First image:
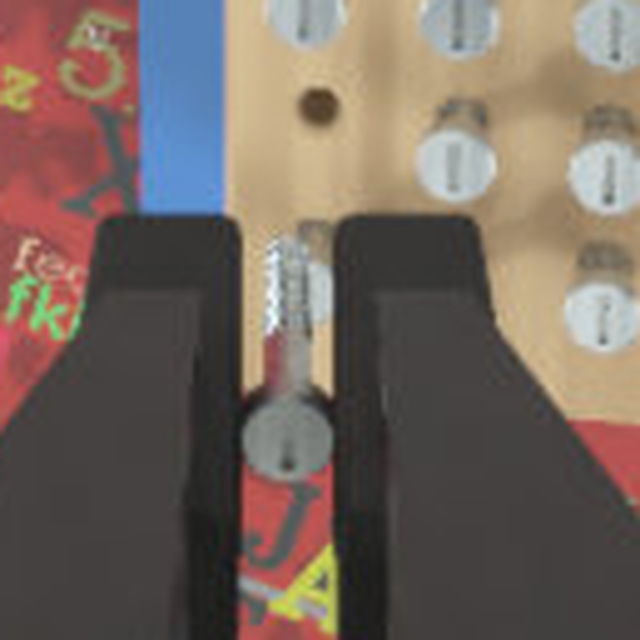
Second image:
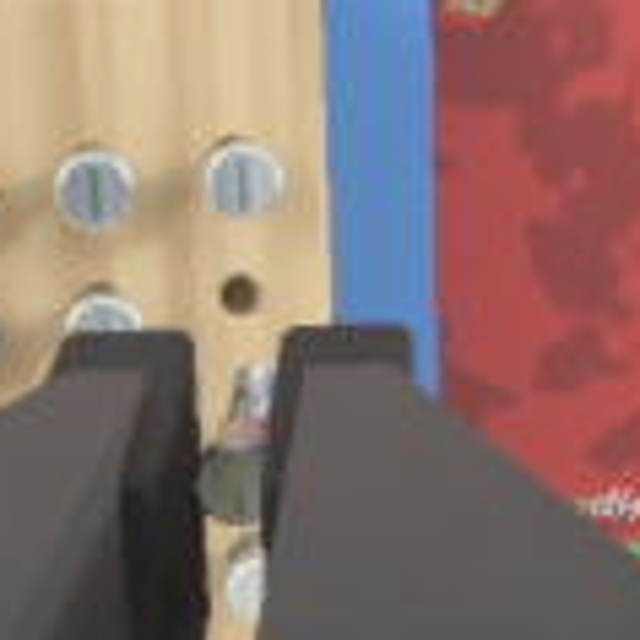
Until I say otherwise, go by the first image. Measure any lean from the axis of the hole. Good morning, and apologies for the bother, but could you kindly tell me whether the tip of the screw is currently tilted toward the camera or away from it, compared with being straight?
Away

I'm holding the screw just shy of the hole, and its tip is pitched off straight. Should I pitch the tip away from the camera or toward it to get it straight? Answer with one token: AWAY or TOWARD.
TOWARD

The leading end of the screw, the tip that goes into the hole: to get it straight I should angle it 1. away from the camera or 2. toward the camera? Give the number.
2

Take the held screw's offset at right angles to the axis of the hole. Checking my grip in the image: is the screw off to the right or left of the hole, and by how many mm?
Right, 1 mm

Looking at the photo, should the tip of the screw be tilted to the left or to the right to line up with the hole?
To the right.

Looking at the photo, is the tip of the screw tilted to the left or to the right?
To the left.
